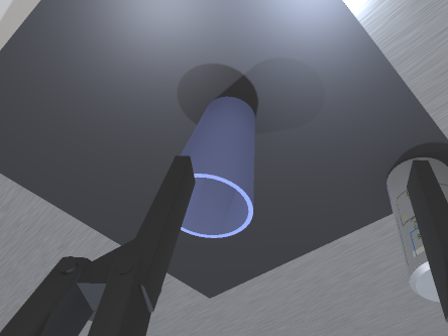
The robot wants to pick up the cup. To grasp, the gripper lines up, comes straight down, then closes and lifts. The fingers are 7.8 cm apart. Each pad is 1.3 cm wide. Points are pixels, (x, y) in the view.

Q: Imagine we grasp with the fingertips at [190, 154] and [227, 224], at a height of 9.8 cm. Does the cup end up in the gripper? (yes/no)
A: yes
